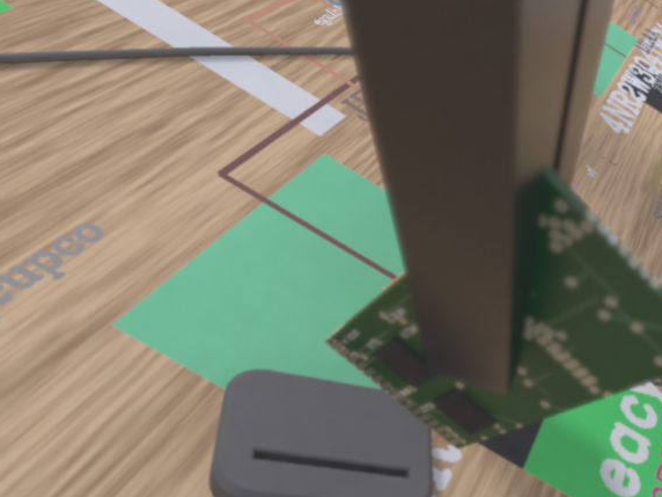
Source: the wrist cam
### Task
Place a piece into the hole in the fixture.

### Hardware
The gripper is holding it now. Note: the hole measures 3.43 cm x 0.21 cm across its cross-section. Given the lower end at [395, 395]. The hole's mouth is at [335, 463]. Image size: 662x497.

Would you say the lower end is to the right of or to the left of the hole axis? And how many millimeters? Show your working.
Lower end at [395, 395], hole at [335, 463]
Gap along the axis ≈ 28.1 mm
Pushed straight in, it lands at [360, 466]
Its miss has a component of 23.9 px to the right
Scale that way ≈ 4.53 px/mm
Offset = 23.9 / 4.53 = 5.3 mm
=> 5.3 mm right
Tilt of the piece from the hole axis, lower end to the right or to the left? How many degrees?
16° left
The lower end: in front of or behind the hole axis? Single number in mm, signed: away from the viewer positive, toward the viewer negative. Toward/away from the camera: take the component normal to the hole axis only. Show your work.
Lower end at [395, 395], hole at [335, 463]
Gap along the axis ≈ 28.1 mm
Pushed straight in, it lands at [360, 466]
Its miss has a component of 7.4 px away from the viewer
Scale that way ≈ 3.81 px/mm
Offset = 7.4 / 3.81 = 1.9 mm
=> 1.9
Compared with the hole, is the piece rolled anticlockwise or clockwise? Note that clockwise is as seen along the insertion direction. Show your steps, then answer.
Across its lower end, its midline runs from [326, 339] to [458, 446]
Matched to the hole, that would run from [311, 372] to [468, 415]
So it's rolled about 25° clockwise
=> Clockwise
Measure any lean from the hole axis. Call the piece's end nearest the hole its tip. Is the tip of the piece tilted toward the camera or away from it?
away
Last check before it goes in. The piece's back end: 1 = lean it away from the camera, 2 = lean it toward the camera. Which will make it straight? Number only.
1
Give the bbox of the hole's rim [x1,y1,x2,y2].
[253, 449, 409, 477]
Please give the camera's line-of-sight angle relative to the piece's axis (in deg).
30
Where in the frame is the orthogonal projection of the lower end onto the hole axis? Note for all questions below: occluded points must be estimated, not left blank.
[366, 391]
